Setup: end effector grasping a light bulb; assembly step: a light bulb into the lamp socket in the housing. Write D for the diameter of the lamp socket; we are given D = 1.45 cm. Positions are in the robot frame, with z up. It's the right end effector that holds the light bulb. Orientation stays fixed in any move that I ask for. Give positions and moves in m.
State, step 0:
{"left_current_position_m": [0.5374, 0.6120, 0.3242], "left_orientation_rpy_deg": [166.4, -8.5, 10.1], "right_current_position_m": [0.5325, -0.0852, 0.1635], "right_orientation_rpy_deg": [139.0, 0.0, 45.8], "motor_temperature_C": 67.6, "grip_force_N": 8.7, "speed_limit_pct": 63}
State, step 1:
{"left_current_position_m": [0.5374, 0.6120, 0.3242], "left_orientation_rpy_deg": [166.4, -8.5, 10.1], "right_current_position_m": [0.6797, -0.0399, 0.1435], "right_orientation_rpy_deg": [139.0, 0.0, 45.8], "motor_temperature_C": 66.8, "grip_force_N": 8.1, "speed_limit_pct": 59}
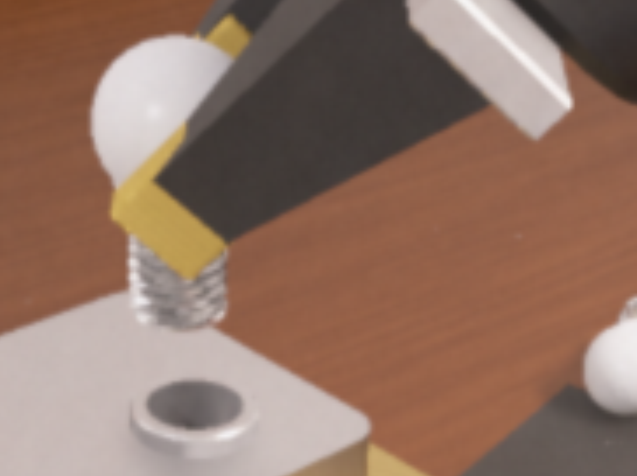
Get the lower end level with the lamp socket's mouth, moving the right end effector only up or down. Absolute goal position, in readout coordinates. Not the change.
[0.6797, -0.0399, 0.1280]
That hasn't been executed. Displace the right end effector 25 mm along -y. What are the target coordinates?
[0.6797, -0.0649, 0.1435]
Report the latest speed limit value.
59%
